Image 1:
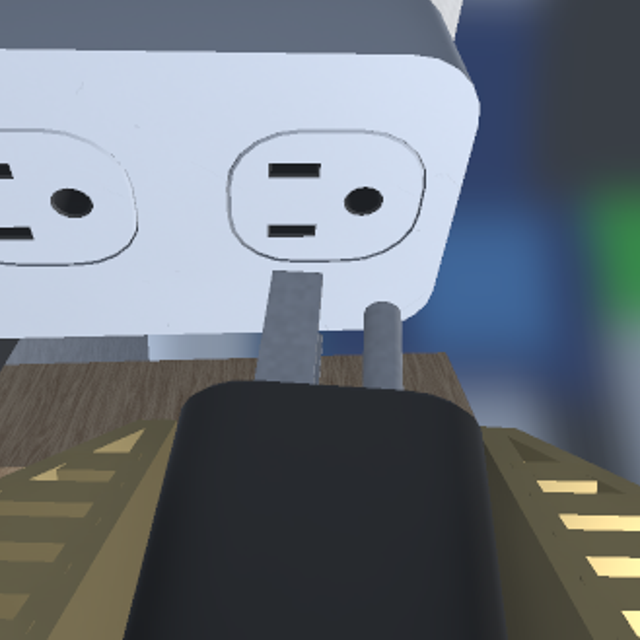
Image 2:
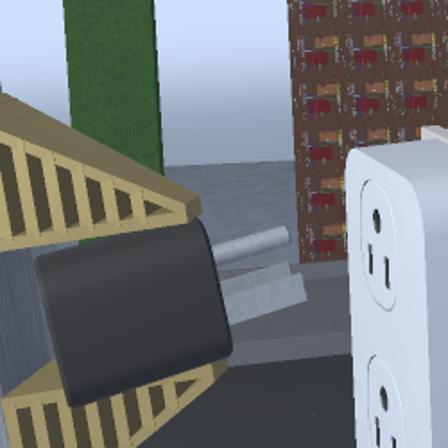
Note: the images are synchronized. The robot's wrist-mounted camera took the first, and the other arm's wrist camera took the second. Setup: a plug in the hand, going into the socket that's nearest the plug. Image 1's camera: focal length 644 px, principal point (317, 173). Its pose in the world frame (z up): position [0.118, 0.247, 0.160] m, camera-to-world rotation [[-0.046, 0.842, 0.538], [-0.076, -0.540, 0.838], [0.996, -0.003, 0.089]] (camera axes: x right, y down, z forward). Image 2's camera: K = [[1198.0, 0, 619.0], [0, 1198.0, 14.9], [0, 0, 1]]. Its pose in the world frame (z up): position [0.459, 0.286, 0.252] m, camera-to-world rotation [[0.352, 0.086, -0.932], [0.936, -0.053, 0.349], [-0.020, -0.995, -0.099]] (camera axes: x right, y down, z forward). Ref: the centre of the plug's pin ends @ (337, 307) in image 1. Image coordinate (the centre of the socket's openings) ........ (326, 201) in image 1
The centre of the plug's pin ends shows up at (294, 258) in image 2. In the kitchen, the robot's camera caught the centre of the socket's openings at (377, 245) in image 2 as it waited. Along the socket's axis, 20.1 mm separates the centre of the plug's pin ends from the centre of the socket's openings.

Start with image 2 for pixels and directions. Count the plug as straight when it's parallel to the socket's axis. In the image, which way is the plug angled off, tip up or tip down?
Tip up

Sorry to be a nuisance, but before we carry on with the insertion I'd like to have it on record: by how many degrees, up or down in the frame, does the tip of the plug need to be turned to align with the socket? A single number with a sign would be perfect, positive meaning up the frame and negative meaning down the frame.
-8°

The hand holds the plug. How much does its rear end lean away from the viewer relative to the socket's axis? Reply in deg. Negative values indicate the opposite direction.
3

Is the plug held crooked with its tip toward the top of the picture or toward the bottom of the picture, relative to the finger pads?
Up
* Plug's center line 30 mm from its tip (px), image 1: (321, 557)
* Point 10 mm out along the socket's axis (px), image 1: (331, 249)
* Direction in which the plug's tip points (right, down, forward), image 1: [0.08, -0.65, 0.76]
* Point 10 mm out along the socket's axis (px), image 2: (336, 251)
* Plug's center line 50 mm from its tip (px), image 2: (61, 329)
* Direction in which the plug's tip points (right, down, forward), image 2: [0.86, -0.21, 0.46]
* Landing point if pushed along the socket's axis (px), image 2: (378, 245)
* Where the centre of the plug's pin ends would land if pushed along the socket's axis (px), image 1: (325, 202)

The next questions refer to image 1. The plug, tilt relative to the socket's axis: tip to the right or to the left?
Right

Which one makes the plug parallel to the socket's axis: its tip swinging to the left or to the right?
Left
